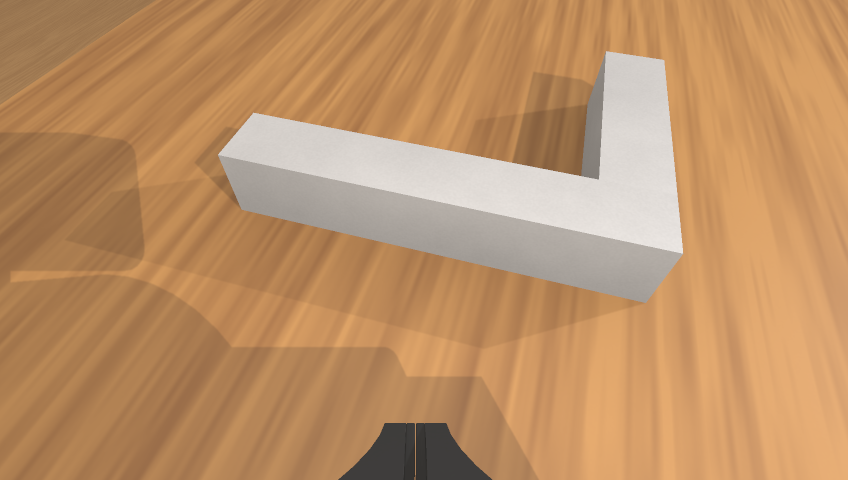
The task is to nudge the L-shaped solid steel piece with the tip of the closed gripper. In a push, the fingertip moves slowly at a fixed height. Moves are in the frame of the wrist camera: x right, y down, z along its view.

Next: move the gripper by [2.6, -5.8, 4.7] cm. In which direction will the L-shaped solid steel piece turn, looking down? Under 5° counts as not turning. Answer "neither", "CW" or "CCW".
neither
